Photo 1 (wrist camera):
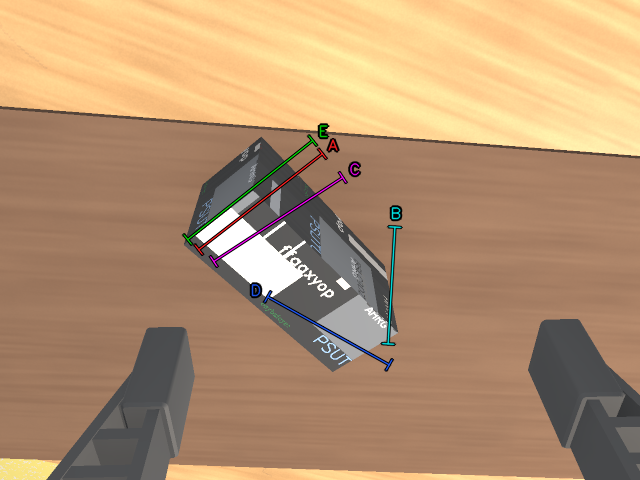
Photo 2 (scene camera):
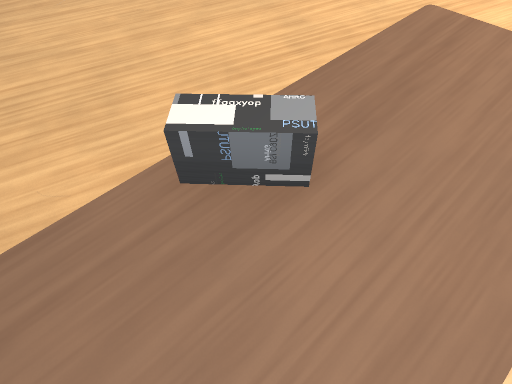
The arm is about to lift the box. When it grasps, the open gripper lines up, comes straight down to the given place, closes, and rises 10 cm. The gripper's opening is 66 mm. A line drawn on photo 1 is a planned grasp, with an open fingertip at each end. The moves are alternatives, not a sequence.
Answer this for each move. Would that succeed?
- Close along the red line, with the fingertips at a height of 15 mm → Yes
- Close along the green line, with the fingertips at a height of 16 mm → Yes
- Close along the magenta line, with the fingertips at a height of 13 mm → Yes
